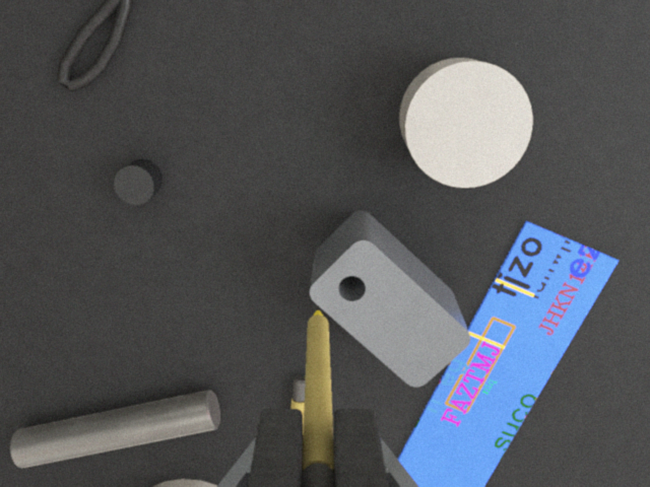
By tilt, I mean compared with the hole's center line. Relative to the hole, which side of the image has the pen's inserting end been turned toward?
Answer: Left
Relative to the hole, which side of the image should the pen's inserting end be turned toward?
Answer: Right
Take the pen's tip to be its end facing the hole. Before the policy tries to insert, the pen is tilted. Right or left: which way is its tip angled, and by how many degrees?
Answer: Left, 2 degrees
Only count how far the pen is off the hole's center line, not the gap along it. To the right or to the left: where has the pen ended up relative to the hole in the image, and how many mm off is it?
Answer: To the left, 12.6 mm
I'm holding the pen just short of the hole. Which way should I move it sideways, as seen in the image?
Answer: Right.
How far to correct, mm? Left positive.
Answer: -12.6 mm
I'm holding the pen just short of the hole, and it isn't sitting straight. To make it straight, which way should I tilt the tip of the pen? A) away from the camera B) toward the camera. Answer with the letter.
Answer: B
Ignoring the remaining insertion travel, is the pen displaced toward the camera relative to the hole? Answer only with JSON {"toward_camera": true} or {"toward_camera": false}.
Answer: {"toward_camera": false}
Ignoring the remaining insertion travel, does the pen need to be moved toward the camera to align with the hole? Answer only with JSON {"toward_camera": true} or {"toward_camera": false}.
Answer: {"toward_camera": true}
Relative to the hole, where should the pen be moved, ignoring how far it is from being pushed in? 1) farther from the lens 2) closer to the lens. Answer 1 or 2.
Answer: 2
